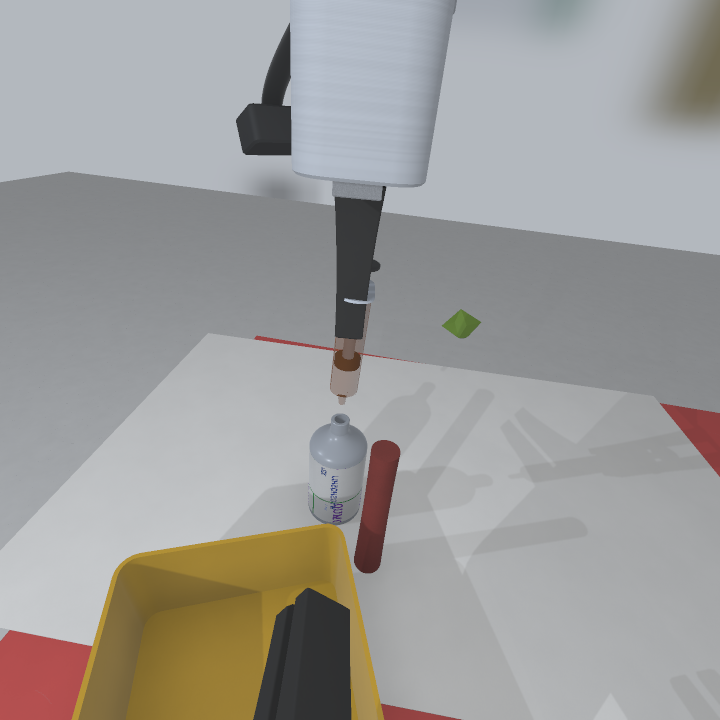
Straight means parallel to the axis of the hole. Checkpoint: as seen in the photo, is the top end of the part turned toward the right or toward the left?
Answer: right
